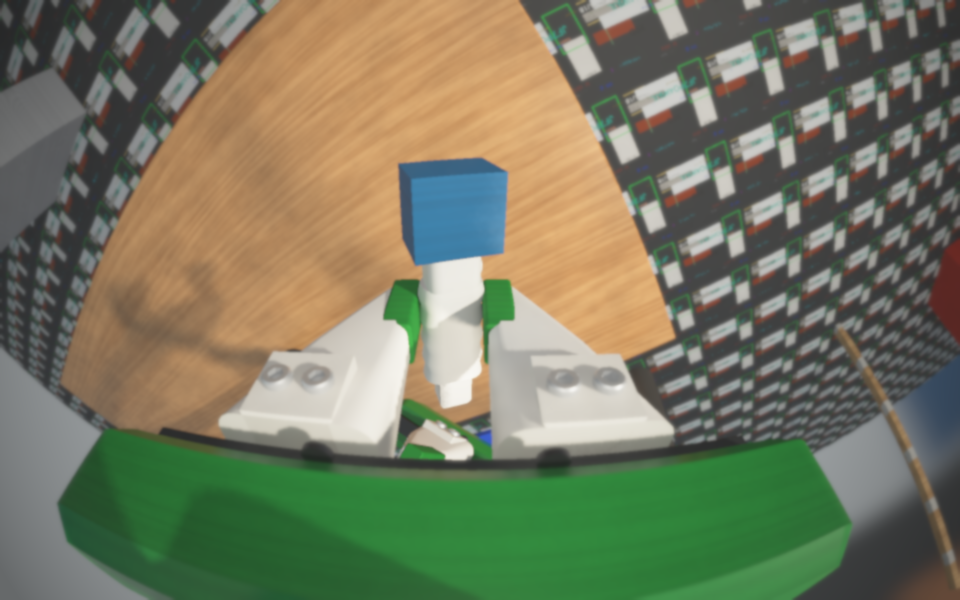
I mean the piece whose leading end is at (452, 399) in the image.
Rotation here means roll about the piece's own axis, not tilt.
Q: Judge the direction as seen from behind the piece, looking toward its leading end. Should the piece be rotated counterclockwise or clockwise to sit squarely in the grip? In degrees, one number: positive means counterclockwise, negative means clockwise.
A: -19
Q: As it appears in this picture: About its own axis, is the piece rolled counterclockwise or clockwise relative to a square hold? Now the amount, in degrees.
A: Counterclockwise, 19°
